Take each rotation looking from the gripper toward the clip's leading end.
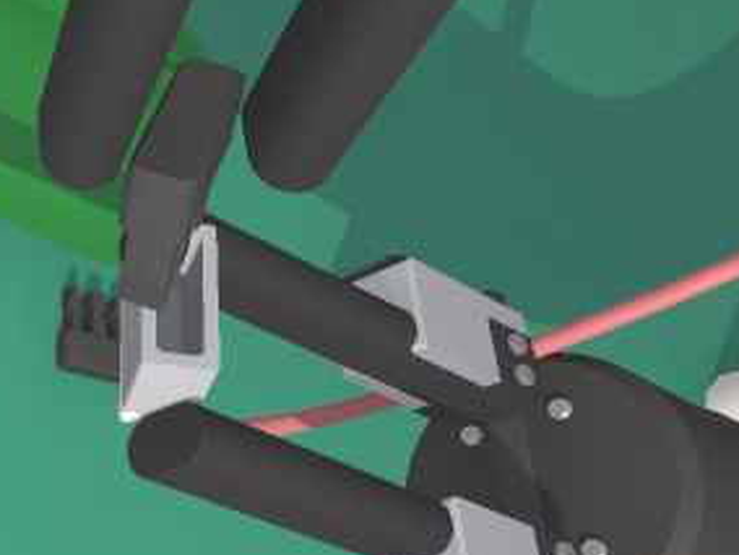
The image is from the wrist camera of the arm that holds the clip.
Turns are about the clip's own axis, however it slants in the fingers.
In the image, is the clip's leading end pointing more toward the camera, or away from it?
Away
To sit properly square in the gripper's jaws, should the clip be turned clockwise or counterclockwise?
Counterclockwise
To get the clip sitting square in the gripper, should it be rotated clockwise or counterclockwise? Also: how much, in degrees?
28° counterclockwise
